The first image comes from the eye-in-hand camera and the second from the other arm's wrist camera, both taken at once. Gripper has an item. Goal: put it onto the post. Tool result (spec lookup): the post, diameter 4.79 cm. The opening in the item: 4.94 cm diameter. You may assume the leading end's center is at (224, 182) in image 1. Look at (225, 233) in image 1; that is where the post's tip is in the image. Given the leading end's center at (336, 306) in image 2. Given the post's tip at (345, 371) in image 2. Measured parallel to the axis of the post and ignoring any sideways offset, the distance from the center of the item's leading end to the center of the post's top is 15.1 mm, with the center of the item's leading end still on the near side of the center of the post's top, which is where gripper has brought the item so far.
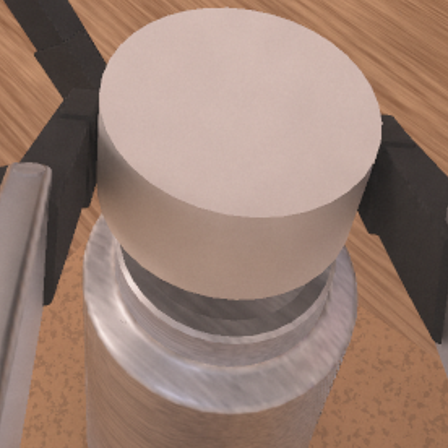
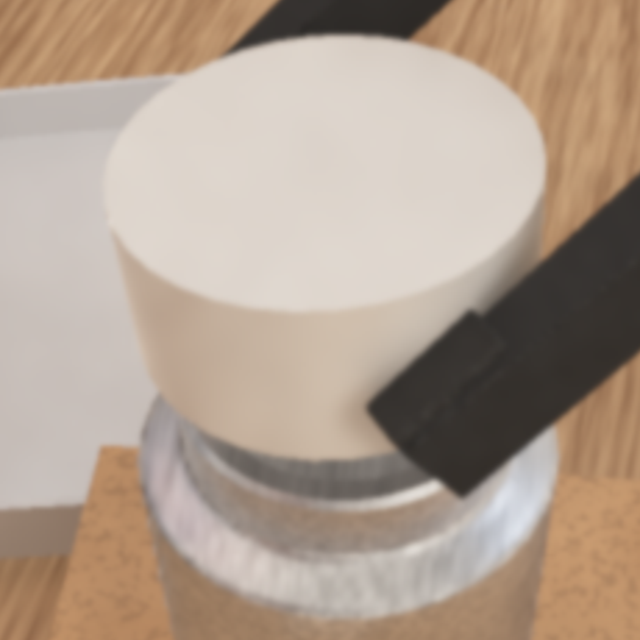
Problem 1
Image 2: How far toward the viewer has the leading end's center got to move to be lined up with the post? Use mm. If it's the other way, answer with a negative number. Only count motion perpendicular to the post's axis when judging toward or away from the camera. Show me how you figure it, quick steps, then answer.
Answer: Image 2: leading end at (336, 306), post at (345, 371)
Image 1: leading end at (224, 182), post at (225, 233)
Let g be the gap along the axis, d the offset away from image 2's camera, and s the offset to the right in image 2
s ≈ -0.9 mm
In image 2 it looks 8.6 mm out along the axis: 0.68 g + 0.73 d = 8.6
In image 1 it looks -2.0 mm across the axis (right is positive): 0.94 d - 0.35 s = -2.0
Solving: g = 15.3 mm, d = -2.5 mm
Answer: -2.5
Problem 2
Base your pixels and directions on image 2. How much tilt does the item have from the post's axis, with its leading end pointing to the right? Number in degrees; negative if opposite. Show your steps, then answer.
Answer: Leading end at (336, 306)
20 mm back along its center line: (325, 188)
If it were straight, that would be at (332, 189)
The difference has a component of 7.0 px to the left
At about 8.27 px/mm, that's 7.0 / 8.27 = 0.8 mm
Its top leans asin(0.8 / 20) = 2° that way, so its leading end points to the right
Answer: +2
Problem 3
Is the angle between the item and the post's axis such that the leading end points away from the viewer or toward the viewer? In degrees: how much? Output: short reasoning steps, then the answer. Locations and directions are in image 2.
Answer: If it were straight, the item would be seen about 46° from end-on
It's seen about 46° from end-on
Its top leans 46 - 46 = 0°
Answer: 0°
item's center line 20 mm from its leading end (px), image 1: (236, 116)
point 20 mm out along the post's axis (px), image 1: (235, 176)
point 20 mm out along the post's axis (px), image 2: (342, 266)
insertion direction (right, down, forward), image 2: [0.01, 0.61, 0.79]
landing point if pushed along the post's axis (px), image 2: (339, 384)
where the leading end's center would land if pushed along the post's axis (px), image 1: (217, 224)
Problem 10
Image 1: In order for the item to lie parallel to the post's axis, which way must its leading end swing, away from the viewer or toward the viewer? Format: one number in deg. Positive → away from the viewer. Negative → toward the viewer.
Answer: +2
